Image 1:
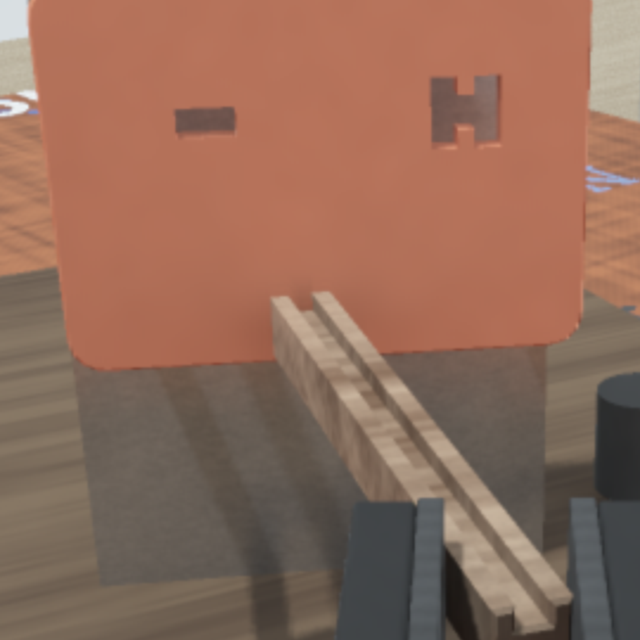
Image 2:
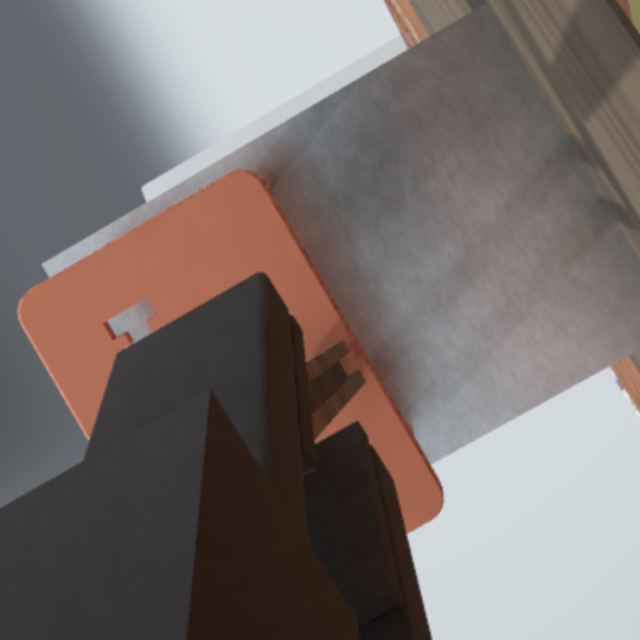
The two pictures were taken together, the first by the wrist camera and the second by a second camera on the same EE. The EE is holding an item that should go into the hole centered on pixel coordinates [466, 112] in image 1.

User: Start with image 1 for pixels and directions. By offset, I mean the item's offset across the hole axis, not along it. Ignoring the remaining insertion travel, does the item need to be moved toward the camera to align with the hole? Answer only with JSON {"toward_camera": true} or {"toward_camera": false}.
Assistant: {"toward_camera": true}

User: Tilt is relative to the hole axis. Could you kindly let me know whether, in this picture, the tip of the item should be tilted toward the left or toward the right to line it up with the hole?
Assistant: The tip should be tilted toward the right.

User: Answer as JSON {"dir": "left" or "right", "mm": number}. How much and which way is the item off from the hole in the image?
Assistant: {"dir": "left", "mm": 28.4}

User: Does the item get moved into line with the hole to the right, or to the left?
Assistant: right

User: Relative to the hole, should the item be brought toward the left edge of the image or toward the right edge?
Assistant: It should be brought toward the right edge.
